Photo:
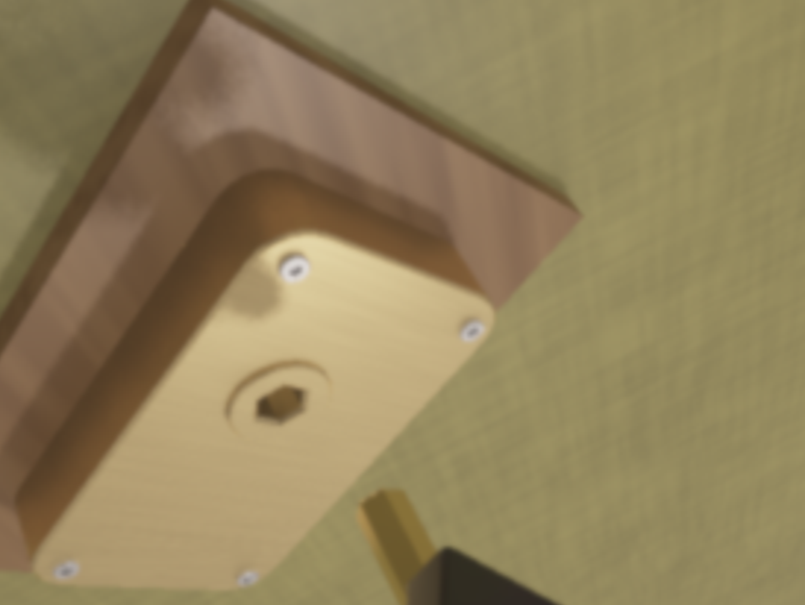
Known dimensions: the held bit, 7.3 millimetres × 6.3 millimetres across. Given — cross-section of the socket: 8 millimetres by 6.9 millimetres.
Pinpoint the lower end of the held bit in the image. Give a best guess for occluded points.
[379, 502]
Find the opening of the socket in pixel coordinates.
[281, 405]
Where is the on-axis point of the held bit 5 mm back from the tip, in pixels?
[394, 532]
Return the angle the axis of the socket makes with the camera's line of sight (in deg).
53
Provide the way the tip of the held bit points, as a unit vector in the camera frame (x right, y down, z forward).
[-0.43, -0.76, 0.49]
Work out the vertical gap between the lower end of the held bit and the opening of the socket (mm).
24.5
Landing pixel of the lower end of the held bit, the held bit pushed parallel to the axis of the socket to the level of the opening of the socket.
[311, 367]
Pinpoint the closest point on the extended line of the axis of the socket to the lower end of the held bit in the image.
[344, 540]
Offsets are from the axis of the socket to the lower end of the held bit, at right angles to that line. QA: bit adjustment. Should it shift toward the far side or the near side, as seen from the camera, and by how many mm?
Far side, 5.2 mm
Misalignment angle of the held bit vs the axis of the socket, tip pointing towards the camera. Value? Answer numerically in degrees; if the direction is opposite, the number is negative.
0
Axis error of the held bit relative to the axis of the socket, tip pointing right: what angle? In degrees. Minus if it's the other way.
-1
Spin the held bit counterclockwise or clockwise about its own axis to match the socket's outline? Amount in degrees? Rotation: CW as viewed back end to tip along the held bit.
4° clockwise
